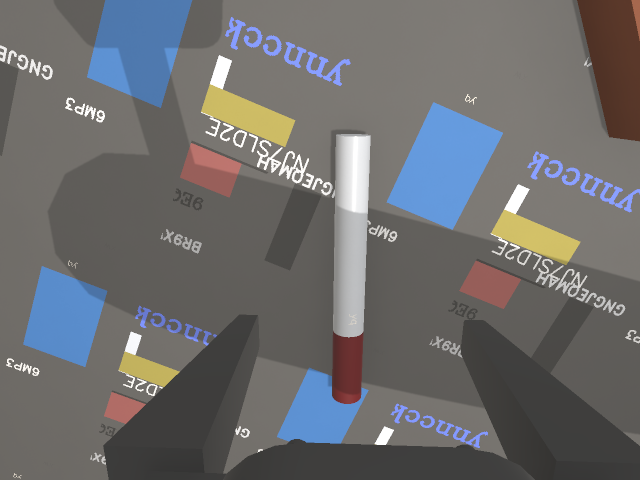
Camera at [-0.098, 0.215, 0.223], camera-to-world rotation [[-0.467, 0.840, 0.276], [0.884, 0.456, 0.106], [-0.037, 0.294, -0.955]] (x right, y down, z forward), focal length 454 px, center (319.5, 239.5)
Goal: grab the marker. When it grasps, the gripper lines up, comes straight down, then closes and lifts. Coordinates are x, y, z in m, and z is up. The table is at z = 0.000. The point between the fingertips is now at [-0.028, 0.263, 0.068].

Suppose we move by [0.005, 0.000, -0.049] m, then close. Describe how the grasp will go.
The fingers miss it, and close on air.
